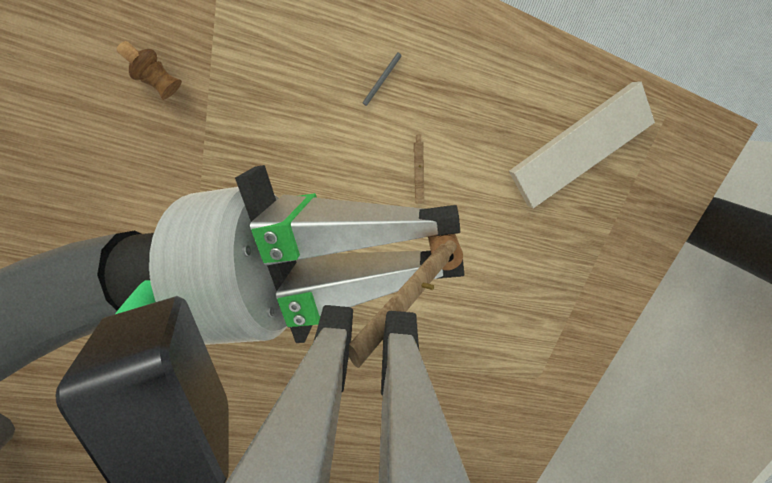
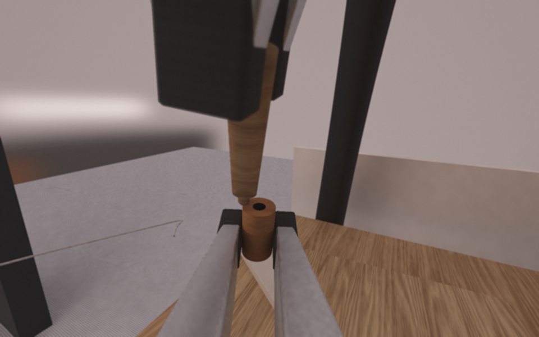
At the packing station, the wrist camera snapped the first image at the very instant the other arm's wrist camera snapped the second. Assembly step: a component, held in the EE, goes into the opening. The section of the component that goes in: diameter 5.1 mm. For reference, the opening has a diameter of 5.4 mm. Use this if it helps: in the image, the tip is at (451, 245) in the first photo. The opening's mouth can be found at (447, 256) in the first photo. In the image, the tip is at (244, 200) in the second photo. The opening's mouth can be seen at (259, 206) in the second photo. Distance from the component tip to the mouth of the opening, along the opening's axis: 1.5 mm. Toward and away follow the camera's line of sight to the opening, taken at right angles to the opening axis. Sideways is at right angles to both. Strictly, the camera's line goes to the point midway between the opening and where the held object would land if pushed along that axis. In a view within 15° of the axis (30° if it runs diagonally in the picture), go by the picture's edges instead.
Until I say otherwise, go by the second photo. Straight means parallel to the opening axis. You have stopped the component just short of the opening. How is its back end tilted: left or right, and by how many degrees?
Right, 2°
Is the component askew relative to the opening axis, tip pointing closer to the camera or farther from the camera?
Farther
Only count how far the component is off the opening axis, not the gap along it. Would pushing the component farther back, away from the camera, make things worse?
Yes
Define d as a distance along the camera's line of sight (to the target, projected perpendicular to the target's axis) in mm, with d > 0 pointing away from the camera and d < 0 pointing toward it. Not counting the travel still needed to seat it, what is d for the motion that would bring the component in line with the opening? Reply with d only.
-2
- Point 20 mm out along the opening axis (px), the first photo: (455, 280)
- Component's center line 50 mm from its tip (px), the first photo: (386, 319)
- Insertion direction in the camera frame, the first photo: [0.01, -0.43, 0.90]
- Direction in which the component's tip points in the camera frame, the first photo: [0.55, -0.48, 0.68]
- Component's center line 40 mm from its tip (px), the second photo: (246, 142)
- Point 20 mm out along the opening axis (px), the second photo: (261, 161)
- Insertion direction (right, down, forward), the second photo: [-0.06, 0.90, 0.42]
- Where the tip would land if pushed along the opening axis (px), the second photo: (244, 203)
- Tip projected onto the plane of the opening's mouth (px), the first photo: (450, 243)
